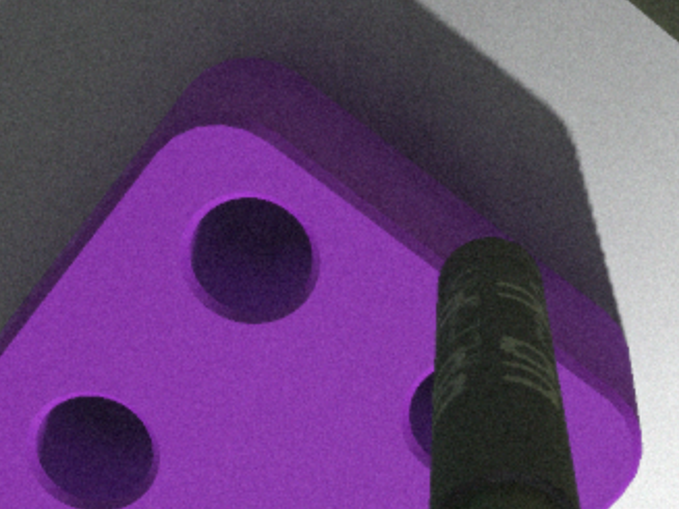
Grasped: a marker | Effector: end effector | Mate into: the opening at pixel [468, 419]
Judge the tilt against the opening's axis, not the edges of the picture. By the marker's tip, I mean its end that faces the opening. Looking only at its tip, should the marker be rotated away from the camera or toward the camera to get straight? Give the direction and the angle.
Toward the camera, 5°
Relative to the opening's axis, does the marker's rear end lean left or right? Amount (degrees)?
1° right
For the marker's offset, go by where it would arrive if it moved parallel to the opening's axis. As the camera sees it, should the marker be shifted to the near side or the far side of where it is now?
the far side
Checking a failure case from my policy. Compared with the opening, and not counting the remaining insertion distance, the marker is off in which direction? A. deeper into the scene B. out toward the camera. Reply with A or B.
B
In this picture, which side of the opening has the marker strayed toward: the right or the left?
It has strayed toward the right.
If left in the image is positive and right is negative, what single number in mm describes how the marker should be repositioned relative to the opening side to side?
+2.2 mm
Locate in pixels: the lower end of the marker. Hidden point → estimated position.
[490, 286]
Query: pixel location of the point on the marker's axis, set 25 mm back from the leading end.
[493, 344]
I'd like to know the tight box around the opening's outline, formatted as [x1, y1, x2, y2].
[408, 365, 527, 472]
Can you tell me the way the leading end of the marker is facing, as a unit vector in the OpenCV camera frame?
[-0.01, -0.30, 0.95]
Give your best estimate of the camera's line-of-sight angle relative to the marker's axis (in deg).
16
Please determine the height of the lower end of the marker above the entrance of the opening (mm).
7.1
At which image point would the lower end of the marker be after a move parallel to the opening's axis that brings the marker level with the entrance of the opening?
[490, 267]
